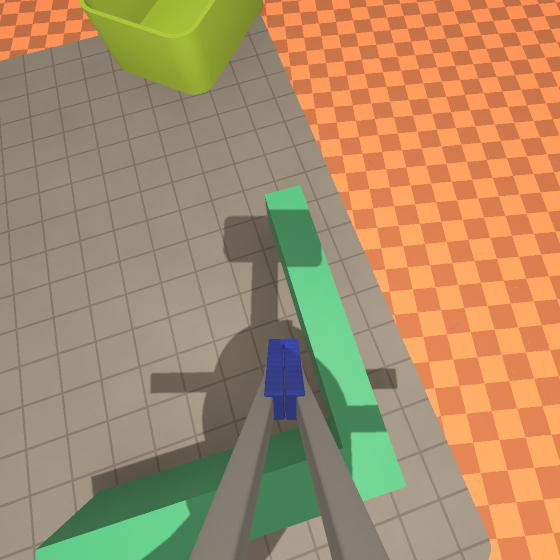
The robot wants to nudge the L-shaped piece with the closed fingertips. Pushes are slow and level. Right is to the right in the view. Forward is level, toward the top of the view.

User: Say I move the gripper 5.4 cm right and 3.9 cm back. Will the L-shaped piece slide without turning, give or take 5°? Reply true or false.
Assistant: false

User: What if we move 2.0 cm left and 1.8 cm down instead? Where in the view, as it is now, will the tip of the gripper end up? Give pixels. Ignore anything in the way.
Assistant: (250, 345)

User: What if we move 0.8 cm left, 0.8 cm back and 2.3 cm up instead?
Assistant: (263, 374)

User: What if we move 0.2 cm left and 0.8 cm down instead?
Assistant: (280, 347)

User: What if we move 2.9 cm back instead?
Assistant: (283, 410)

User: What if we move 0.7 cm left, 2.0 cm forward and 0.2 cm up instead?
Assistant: (269, 310)

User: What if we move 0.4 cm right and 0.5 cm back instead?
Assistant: (290, 358)
